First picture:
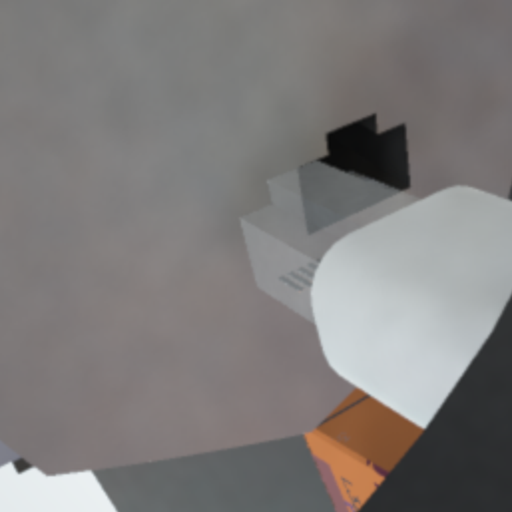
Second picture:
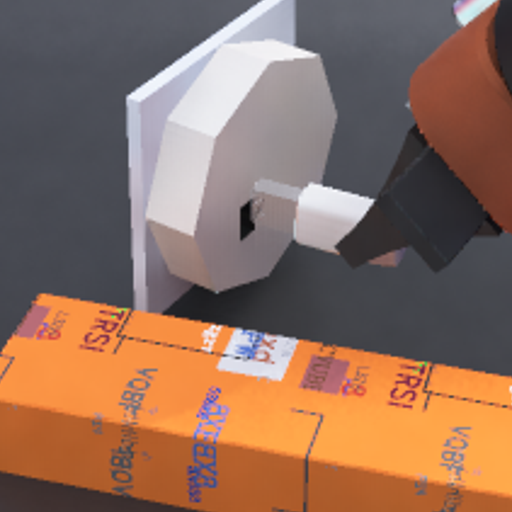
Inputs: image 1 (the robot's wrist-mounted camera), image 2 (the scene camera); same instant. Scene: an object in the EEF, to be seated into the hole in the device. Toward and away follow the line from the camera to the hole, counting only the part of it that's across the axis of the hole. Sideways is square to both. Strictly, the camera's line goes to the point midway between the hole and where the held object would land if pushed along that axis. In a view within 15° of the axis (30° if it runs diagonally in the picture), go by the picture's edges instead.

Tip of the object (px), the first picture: (302, 227)
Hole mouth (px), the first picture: (357, 178)
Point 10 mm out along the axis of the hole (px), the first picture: (424, 221)
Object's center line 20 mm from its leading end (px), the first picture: (450, 300)
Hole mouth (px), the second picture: (247, 218)
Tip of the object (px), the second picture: (255, 199)
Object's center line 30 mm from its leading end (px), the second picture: (351, 225)
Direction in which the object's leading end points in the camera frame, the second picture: [-0.93, -0.23, 0.27]
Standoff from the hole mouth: 3 mm
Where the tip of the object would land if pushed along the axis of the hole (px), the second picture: (247, 196)
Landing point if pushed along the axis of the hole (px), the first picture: (284, 212)
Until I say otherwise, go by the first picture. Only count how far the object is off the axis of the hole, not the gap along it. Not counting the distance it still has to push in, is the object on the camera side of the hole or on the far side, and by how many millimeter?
On the camera side, 5 mm.
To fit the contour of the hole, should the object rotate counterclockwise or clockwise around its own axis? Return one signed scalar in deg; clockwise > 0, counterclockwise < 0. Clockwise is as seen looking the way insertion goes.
-1
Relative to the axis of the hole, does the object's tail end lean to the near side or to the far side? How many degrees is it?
Near side, 7°
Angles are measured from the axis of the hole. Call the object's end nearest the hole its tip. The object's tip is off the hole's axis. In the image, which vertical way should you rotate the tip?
Up
